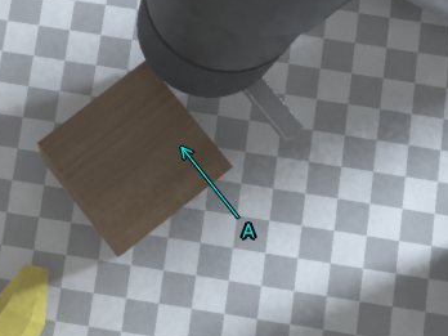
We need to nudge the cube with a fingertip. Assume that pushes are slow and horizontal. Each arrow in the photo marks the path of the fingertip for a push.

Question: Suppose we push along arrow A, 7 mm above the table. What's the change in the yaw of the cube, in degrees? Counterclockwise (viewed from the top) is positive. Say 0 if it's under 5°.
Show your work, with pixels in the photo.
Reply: The push goes from (237, 217) to (181, 147).
In the photo, it goes mostly up.
The center of mass is at (131, 163). Projected to the push's height, it's at (128, 169).
The push's line passes right of the center of mass.
Pushing up, right of the center of mass, turns it counterclockwise.
Answer: 32
